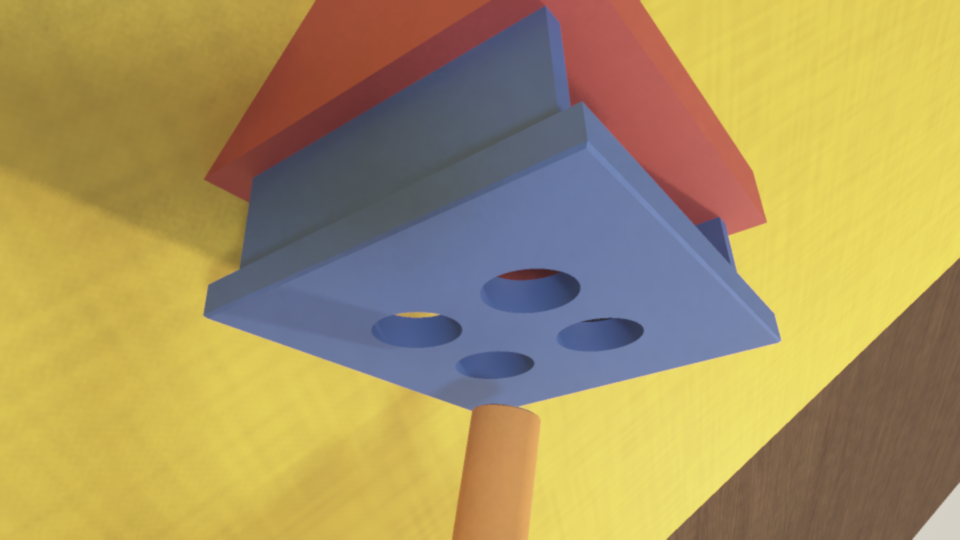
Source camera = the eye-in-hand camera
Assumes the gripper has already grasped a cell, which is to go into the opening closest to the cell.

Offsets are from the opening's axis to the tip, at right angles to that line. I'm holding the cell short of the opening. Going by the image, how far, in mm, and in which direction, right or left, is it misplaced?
1.4 mm, right
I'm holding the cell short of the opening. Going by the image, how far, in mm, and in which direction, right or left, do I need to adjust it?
1.4 mm, left
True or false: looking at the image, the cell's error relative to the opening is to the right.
True
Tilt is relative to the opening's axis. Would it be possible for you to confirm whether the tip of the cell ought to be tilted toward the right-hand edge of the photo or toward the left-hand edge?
It ought to be tilted toward the left-hand edge.
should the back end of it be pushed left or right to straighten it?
right
